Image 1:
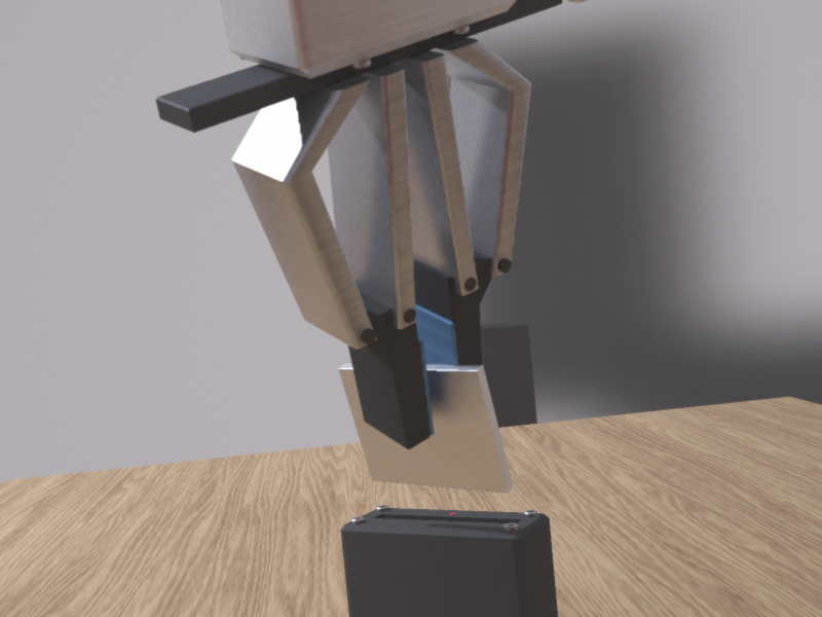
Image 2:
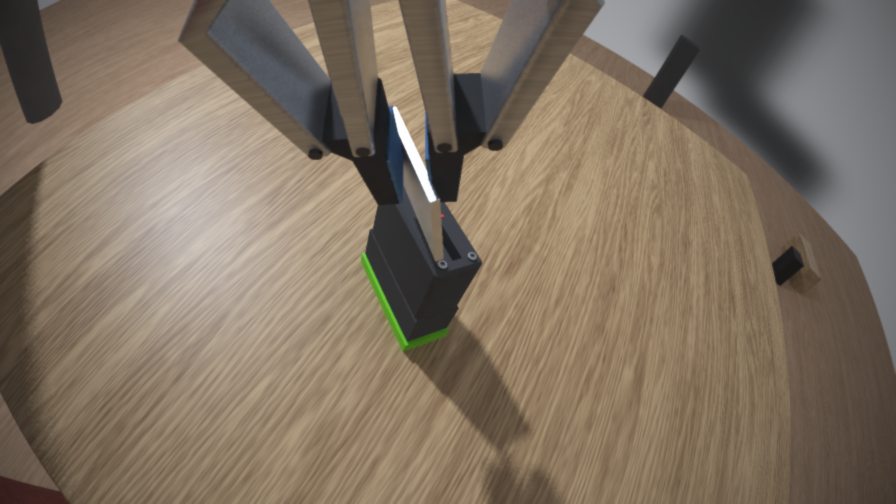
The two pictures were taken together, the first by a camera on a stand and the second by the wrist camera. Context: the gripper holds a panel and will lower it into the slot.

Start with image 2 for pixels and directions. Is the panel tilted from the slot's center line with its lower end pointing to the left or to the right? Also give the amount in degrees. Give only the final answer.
Right, 15 degrees

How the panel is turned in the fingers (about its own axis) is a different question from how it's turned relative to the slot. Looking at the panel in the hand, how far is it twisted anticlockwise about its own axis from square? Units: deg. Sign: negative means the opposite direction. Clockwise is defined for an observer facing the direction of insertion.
19

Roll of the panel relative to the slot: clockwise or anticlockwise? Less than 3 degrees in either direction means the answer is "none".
Clockwise

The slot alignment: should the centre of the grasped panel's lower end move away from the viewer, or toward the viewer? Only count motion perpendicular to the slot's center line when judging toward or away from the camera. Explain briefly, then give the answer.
Image 2: lower end at [419, 213], slot at [432, 218]
Image 1: lower end at [440, 484], slot at [445, 518]
Let g be the gap along the axis, d the offset away from image 2's camera, and s the offset to the right in image 2
s ≈ -7.0 mm
In image 2 it looks -0.1 mm out along the axis: 0.7 g + 0.71 d + 0.02 s = -0.1
In image 1 it looks 11.6 mm out along the axis: 0.97 g + 0.22 d + 0.09 s = 11.6
Solving: g = 16.2 mm, d = -15.9 mm
=> Away

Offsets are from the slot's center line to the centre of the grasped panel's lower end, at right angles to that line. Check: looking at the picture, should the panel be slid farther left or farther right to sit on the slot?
Farther right

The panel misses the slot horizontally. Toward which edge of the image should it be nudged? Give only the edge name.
right

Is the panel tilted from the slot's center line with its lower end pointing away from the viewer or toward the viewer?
Away

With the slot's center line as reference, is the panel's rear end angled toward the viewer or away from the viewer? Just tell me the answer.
Toward
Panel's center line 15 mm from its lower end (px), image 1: [429, 445]
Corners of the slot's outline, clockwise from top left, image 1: [373, 518], [381, 514], [522, 519], [516, 523]
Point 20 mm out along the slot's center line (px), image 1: [440, 462]
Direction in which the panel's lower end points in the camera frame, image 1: [0.25, 0.91, 0.33]
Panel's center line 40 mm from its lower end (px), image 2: [411, 155]
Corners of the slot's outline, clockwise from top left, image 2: [406, 182], [415, 181], [462, 258], [452, 260]
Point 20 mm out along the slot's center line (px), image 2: [442, 191]
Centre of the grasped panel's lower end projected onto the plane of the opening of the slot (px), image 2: [412, 234]
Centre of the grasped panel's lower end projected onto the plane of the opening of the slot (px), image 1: [444, 531]
